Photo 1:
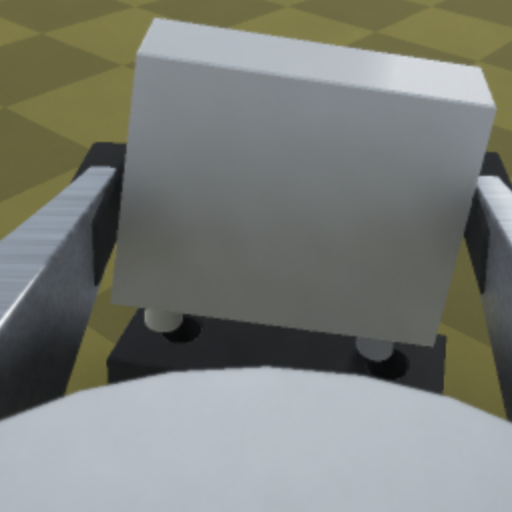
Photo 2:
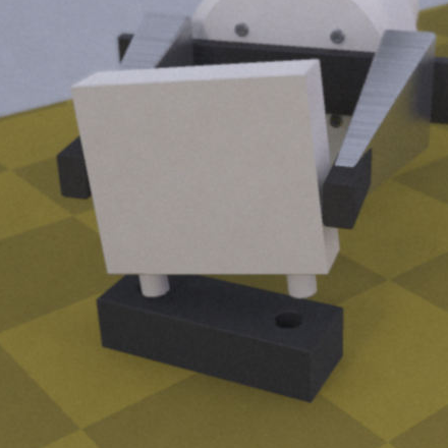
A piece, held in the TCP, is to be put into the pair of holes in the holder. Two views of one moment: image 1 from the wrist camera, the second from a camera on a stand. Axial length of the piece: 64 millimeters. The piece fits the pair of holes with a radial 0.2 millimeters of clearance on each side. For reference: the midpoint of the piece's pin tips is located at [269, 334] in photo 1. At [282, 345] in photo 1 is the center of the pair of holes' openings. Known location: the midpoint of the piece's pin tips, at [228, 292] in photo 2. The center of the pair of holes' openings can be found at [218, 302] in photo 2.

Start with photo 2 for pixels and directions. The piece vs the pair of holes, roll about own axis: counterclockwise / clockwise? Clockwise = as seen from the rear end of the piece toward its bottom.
Counterclockwise

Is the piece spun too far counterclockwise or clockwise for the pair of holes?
Counterclockwise

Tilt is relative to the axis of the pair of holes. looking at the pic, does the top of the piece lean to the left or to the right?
left

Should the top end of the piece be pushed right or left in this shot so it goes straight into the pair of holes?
Right.
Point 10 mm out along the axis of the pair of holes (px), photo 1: [284, 304]

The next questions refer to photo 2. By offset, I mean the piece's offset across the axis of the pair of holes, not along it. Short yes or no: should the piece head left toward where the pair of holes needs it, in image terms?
Yes
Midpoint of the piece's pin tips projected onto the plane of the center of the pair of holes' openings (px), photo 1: [268, 347]
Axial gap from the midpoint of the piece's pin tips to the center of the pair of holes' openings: 3 mm

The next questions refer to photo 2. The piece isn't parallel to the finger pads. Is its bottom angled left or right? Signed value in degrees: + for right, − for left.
+7.8
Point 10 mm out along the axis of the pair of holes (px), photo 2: [216, 271]
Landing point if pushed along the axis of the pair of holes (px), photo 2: [228, 302]
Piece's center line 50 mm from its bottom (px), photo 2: [201, 122]

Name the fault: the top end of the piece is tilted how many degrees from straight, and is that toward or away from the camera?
6.3 degrees away from the camera

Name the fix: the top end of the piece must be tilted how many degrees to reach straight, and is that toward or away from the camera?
6.3 degrees toward the camera
